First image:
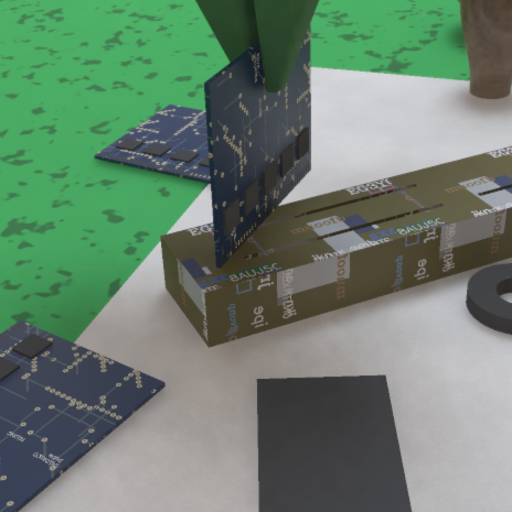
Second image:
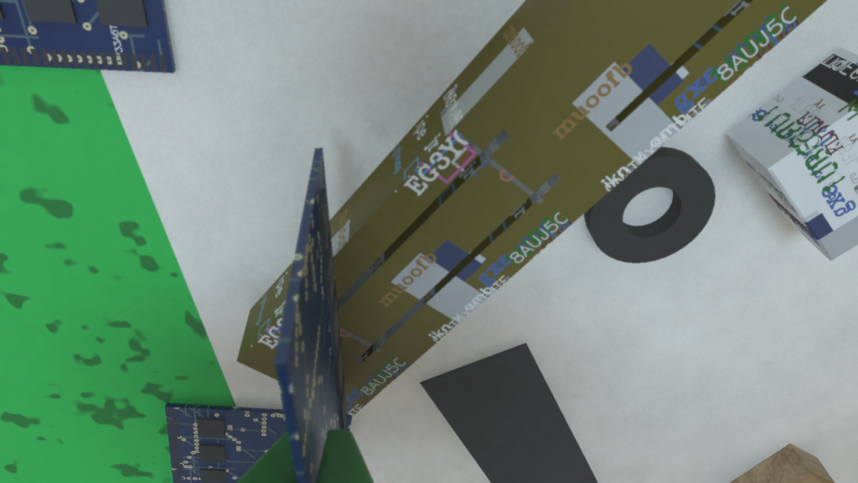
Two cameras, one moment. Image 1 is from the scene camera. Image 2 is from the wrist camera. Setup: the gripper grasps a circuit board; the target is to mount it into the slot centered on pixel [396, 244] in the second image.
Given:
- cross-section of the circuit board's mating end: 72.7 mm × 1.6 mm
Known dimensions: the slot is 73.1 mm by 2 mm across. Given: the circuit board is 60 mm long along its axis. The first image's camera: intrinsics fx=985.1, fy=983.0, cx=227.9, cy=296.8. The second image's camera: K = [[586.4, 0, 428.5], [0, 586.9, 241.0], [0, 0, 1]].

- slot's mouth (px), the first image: (323, 209)
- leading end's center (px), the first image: (267, 215)
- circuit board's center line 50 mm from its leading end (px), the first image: (262, 72)
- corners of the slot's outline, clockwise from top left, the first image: (225, 232), (411, 184), (415, 186), (228, 235)
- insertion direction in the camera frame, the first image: [0.05, 0.83, 0.55]
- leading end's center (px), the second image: (332, 283)
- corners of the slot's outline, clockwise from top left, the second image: (499, 133), (506, 139), (313, 334), (306, 331)
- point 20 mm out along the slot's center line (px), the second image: (399, 300)
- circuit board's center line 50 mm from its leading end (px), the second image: (314, 465)
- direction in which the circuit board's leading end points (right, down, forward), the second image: [-0.07, -0.57, 0.82]
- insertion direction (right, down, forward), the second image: [-0.07, -0.57, 0.82]
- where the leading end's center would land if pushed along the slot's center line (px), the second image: (332, 283)
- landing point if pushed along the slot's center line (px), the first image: (267, 215)

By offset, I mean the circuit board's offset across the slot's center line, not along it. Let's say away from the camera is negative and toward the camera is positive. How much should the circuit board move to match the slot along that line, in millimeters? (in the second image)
+11.9 mm

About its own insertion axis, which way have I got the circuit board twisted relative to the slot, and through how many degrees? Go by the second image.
Counterclockwise, through 40 degrees.
